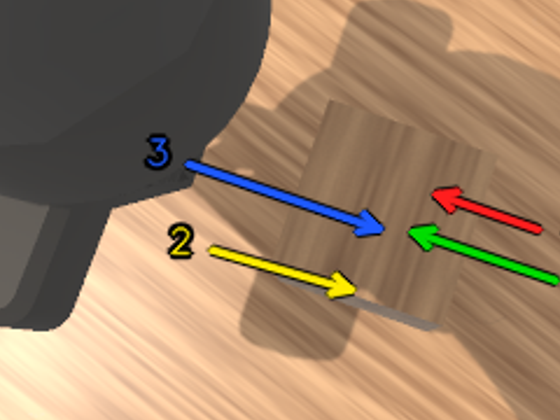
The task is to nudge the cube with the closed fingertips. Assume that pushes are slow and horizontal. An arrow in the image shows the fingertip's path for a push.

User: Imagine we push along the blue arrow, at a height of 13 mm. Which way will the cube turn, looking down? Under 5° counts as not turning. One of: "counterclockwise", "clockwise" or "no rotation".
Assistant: no rotation
